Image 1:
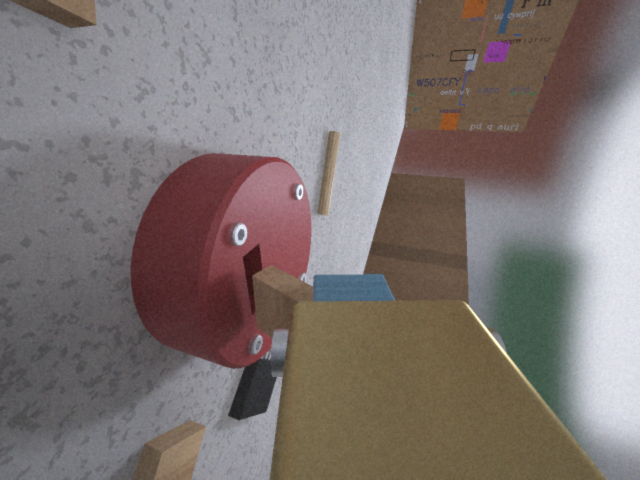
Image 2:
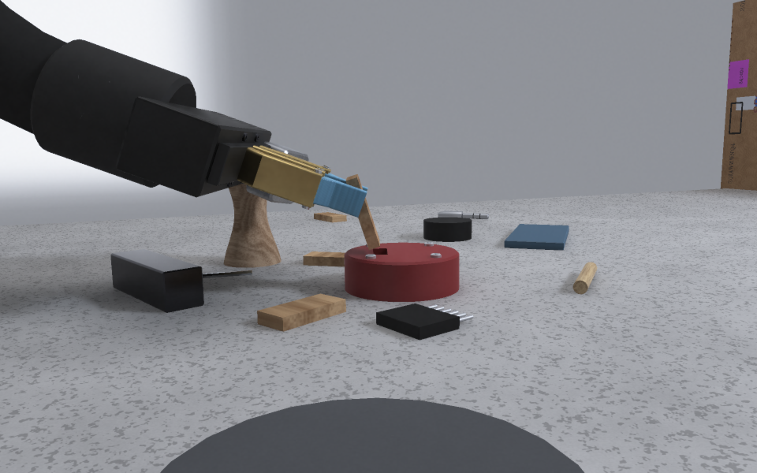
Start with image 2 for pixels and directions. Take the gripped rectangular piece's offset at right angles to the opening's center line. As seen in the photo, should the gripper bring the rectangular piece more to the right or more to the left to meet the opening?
It should bring it more to the right.
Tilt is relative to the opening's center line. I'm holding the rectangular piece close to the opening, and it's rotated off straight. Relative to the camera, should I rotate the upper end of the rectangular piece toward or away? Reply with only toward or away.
away
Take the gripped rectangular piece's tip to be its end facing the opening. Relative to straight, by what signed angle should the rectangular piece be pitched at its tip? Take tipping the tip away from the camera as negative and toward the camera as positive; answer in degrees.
+3°
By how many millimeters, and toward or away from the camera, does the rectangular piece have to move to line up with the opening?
3 mm away from the camera.
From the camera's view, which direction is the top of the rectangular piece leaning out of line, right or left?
Left
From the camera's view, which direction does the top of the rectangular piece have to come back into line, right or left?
Right
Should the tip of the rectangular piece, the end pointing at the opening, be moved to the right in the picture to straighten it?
No
